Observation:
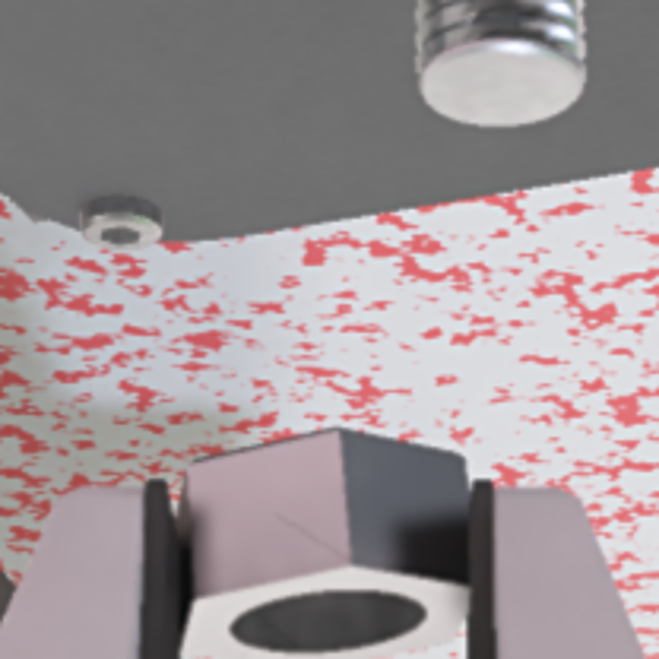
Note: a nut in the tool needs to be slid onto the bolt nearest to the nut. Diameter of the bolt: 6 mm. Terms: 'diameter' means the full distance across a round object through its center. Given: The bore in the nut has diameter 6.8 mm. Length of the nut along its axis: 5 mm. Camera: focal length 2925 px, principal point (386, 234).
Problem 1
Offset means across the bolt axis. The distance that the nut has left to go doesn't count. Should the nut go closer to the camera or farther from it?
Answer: Closer
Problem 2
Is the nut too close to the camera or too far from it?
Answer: Too far
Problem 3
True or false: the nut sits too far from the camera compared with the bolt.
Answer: True
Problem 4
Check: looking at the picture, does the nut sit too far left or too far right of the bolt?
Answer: Too far left
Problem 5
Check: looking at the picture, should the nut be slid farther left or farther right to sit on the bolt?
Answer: Farther right
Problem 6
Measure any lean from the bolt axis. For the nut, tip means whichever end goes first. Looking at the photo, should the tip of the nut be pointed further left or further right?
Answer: It should be pointed further right.
